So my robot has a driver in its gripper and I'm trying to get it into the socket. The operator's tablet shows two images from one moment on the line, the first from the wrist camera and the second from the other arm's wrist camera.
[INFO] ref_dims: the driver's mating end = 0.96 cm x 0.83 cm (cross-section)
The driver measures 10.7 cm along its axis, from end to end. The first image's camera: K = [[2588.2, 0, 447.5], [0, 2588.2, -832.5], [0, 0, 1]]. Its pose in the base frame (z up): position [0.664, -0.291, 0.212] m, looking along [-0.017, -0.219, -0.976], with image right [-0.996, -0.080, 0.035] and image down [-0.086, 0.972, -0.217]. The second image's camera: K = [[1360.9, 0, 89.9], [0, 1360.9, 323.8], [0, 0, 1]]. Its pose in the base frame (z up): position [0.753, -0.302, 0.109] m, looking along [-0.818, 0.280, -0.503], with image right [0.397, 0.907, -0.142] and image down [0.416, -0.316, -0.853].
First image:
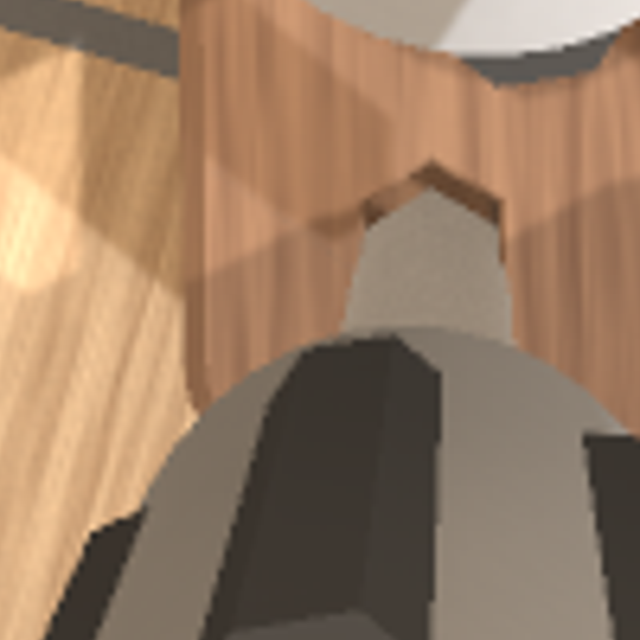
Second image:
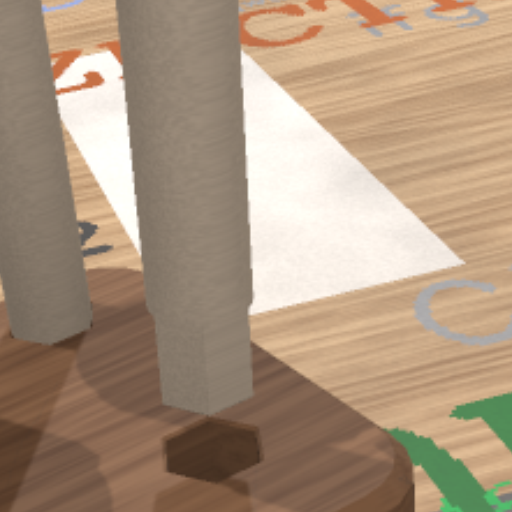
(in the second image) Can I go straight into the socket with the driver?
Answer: Yes. It's lined up and straight, so push it straight in.
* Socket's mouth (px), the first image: (432, 245)
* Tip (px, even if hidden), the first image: (432, 266)
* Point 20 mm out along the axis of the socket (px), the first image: (442, 310)
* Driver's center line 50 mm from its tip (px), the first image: (415, 511)
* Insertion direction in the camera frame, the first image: [-0.03, 0.22, 0.98]
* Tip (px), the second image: (206, 390)
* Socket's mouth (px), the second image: (211, 448)
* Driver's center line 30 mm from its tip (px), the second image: (183, 89)
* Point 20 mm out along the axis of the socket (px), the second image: (189, 266)
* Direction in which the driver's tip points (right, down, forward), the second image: [0.11, 0.84, 0.53]
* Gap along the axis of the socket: 6.9 mm
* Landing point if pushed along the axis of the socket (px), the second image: (213, 449)
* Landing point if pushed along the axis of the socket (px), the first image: (429, 246)
